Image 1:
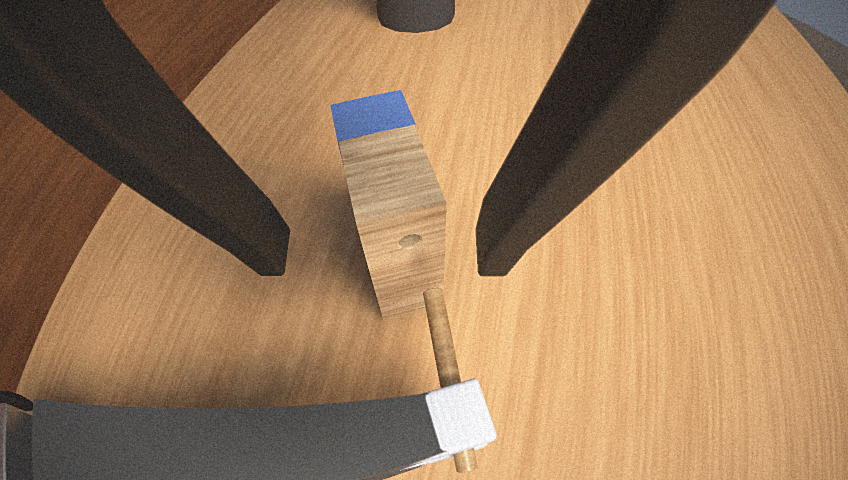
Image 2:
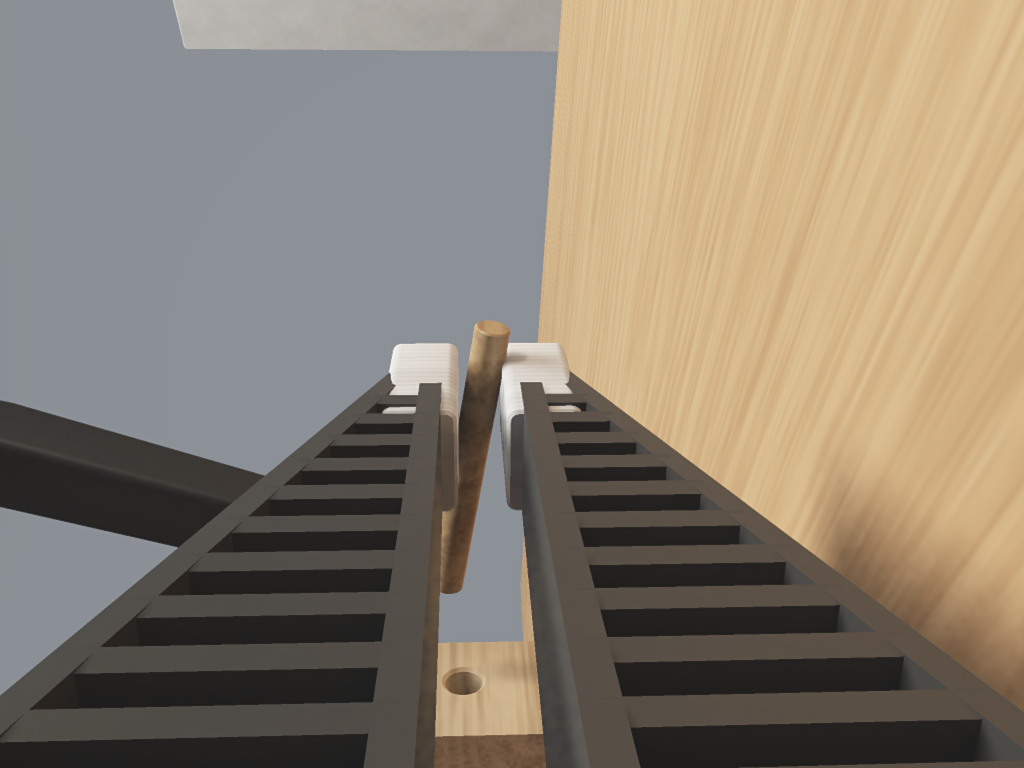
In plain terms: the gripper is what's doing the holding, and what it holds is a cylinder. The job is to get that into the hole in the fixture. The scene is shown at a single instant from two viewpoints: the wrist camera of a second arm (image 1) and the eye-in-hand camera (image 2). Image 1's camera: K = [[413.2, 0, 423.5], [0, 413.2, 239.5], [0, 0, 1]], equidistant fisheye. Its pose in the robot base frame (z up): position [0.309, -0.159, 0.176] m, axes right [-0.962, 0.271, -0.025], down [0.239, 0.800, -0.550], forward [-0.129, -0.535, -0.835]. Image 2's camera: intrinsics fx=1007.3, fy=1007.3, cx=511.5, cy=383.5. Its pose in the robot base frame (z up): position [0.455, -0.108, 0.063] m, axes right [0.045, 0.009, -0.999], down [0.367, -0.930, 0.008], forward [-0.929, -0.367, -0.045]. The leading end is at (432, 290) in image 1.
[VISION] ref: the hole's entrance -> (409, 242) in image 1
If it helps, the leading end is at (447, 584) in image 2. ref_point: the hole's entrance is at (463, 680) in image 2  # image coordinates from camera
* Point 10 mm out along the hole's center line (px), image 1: (418, 267)
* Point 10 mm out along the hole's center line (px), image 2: (463, 636)
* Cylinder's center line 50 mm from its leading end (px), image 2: (490, 343)
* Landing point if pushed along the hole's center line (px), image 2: (448, 675)
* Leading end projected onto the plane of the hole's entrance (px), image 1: (414, 235)
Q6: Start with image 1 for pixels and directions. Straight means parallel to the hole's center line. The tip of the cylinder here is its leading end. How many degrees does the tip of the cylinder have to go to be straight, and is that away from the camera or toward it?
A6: 8°, away from the camera
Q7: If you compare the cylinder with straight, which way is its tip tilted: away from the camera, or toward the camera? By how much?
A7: Toward the camera, 8 degrees
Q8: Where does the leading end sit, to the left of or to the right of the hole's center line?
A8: Right
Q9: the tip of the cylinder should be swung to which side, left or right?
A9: left
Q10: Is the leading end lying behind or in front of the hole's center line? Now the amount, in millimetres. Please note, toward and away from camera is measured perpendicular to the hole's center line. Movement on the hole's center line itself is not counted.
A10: In front, 3 mm
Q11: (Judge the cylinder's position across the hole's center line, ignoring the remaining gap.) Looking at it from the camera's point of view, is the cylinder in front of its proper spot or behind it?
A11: front
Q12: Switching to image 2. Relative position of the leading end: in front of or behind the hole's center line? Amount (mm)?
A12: Behind, 2 mm
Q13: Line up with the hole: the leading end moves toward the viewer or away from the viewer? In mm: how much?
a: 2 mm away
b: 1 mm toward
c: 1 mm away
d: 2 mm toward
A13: d
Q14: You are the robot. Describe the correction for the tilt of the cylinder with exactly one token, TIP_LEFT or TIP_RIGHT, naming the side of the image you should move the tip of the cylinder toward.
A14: TIP_RIGHT
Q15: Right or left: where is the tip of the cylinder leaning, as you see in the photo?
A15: left
